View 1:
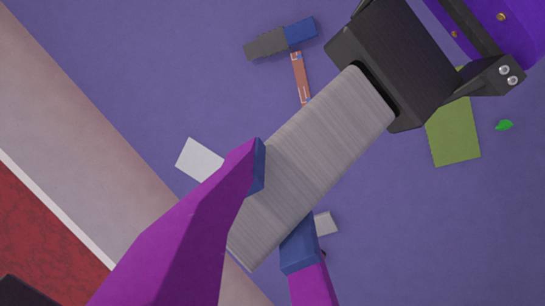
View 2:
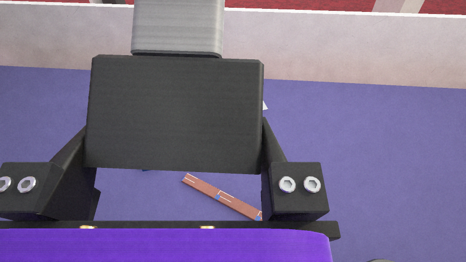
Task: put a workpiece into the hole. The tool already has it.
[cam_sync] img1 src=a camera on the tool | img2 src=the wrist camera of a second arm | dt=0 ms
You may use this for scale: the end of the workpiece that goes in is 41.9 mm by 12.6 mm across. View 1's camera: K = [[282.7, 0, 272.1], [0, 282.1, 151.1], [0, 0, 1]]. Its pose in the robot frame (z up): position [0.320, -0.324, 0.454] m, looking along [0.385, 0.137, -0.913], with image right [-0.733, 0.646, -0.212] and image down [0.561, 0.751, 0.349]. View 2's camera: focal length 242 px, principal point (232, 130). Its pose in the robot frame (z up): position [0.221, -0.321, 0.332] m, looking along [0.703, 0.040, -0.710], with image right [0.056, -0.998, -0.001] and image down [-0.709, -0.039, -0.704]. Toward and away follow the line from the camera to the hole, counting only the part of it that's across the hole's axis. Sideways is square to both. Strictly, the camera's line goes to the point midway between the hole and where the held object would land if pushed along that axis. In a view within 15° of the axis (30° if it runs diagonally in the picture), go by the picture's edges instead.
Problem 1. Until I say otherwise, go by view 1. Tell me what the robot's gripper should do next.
It's lined up and straight, so push it straight in.
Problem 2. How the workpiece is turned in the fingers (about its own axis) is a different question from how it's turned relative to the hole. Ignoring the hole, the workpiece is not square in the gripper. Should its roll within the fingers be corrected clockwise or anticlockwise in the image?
Clockwise
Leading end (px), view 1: (370, 93)
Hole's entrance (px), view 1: (374, 90)
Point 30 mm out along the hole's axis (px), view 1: (342, 121)
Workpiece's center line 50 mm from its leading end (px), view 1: (315, 148)
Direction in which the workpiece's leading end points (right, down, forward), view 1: [0.70, -0.65, 0.30]
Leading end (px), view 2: (176, 58)
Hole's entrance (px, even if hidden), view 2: (176, 64)
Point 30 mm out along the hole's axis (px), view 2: (180, 2)
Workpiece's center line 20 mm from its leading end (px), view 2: (179, 16)
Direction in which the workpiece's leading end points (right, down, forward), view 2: [-0.04, 1.00, -0.08]
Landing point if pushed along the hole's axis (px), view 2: (176, 64)
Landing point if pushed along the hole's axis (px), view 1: (373, 90)
